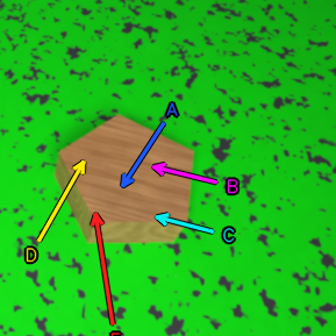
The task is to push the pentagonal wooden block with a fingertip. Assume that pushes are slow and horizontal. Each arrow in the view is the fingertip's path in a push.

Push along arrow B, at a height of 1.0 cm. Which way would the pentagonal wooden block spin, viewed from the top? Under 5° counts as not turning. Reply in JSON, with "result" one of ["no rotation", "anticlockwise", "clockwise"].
{"result": "anticlockwise"}
